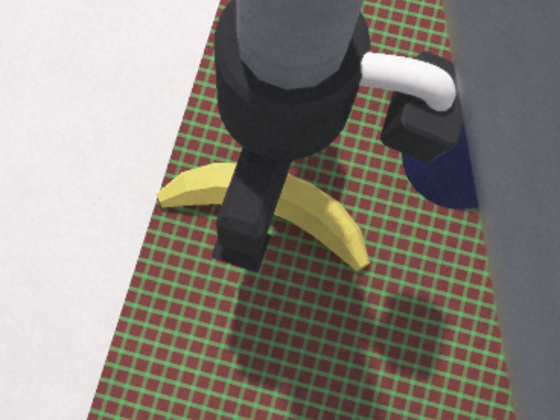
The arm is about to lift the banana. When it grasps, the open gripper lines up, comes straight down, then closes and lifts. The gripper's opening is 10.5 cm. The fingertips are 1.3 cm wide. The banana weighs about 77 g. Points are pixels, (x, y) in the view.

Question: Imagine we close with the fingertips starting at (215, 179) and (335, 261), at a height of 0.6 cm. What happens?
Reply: A finger hits the banana on the way in.
